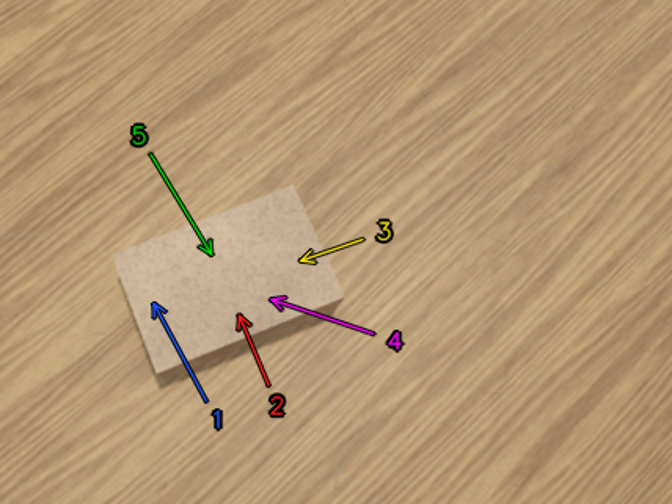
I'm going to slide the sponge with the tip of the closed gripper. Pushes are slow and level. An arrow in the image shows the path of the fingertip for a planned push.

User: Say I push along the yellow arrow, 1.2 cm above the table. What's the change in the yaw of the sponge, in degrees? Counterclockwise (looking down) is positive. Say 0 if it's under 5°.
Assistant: 0
